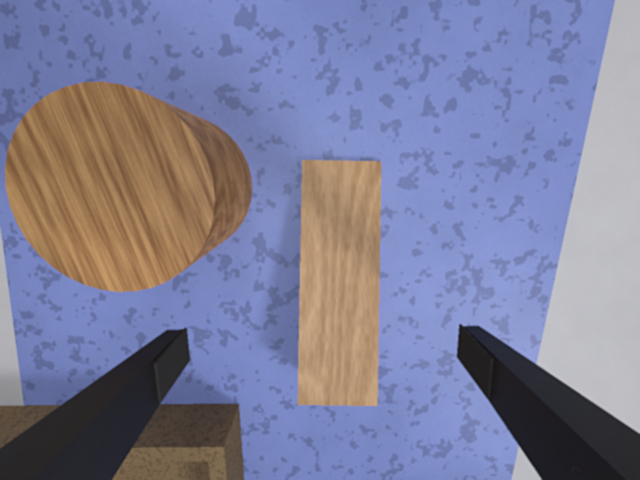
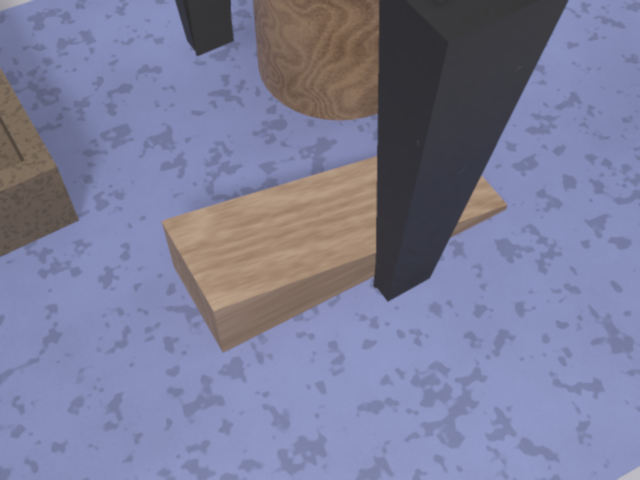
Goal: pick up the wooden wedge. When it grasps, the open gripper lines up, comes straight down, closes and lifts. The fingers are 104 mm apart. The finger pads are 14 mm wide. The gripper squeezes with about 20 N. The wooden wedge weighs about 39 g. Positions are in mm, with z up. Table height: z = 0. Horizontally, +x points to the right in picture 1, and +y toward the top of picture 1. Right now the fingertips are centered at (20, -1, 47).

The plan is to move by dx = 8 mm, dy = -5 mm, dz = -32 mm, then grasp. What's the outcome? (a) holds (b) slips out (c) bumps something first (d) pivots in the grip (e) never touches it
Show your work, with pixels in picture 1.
Open fingertips: (231, 320) and (446, 317)
Their height above the table: 15 mm
Way in: clear.
The fingers overlap it by 6 mm from their tips.
Width at the pads: 37 mm
Once gripped, the pads press on it head-on.
Weight: about 39 g
Center of mass: (338, 307), 4 mm horizontally from the middle of where it's gripped
The pads can hold that.
Answer: a

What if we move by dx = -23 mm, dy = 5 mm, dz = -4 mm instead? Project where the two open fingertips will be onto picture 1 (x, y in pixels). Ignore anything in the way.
(133, 327) and (396, 324)

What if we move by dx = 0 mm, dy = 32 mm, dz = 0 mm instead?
(182, 263) and (464, 260)

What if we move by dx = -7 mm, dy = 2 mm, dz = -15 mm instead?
(184, 322) and (427, 319)

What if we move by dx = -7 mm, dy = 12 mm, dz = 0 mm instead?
(169, 316) and (442, 312)

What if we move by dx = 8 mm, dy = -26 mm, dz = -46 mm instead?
(240, 345) and (434, 343)

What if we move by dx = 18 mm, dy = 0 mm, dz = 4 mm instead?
(231, 349) and (508, 345)

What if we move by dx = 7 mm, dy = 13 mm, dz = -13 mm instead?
(214, 299) and (463, 296)
